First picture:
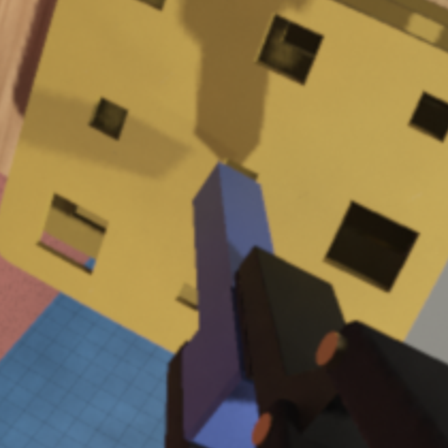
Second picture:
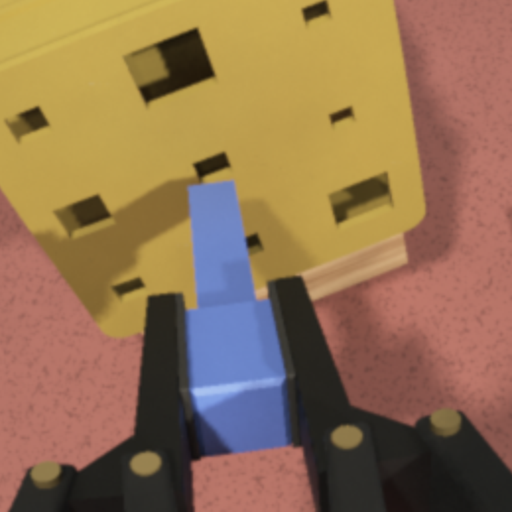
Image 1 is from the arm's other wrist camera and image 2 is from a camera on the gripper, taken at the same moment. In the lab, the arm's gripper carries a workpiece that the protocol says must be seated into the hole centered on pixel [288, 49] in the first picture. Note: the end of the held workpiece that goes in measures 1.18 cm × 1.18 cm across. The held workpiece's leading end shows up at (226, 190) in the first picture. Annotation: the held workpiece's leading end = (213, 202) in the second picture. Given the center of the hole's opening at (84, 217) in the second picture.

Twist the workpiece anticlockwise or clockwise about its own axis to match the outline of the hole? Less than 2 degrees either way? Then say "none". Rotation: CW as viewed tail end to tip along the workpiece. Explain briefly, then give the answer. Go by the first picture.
Across its tip, its midline runs from (207, 180) to (244, 200)
Matched to the hole, that would run from (205, 184) to (246, 196)
So it's rolled about 12° clockwise
Answer: Anticlockwise
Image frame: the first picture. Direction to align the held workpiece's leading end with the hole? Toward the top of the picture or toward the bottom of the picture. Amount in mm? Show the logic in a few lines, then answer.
Tip at (226, 190), hole at (288, 49)
Gap along the axis ≈ 11.9 mm
Pushed straight in, it lands at (242, 173)
Its miss has a component of 129.2 px toward the bottom of the picture
Scale that way ≈ 3.94 px/mm
Offset = 129.2 / 3.94 = 32.8 mm
Answer: Up, 32.8 mm
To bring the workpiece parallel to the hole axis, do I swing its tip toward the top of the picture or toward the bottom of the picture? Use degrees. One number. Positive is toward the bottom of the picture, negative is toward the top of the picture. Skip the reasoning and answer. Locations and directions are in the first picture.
4
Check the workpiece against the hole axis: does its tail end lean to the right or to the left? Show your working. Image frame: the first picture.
Tip at (226, 190)
50 mm back along its center line: (240, 305)
If it were straight, that would be at (139, 282)
The difference has a component of 94.7 px to the right
At about 4.93 px/mm, that's 94.7 / 4.93 = 19.2 mm
Its tail end leans asin(19.2 / 50) = 23° that way, so its tip points to the left
Answer: Right
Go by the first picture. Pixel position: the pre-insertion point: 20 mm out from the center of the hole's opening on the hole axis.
(263, 70)
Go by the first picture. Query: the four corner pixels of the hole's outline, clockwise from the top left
(272, 12), (324, 35), (304, 86), (253, 62)
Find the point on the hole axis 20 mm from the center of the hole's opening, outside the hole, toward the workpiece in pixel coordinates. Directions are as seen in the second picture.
(95, 273)
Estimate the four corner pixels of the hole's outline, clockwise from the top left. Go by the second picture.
(52, 211), (98, 193), (116, 223), (71, 239)
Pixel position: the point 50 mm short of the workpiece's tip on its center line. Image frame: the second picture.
(227, 309)
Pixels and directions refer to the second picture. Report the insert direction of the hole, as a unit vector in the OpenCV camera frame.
[-0.23, -0.64, 0.74]
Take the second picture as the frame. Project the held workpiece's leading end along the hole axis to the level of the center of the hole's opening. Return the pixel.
(202, 170)
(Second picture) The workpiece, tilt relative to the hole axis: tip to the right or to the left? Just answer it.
Right
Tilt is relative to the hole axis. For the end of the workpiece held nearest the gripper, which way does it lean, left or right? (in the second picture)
left
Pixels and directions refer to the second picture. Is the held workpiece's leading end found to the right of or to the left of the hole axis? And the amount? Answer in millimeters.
Right, 34.1 mm
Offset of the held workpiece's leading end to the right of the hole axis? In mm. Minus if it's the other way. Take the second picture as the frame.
34.1
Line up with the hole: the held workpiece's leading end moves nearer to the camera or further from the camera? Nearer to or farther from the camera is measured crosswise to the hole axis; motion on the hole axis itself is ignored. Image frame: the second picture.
Further
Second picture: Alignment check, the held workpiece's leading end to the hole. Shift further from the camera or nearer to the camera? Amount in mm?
Further, 6.1 mm
